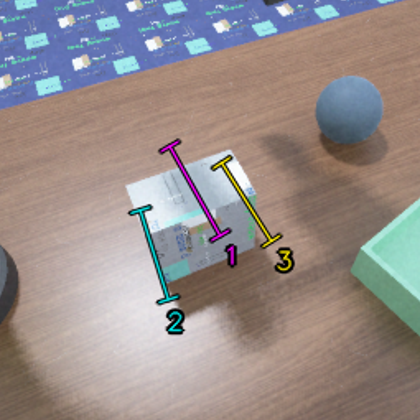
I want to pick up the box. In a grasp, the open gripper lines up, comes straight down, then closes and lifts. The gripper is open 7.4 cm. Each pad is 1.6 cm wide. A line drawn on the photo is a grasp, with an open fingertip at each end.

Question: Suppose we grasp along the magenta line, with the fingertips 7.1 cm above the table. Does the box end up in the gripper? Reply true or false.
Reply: false
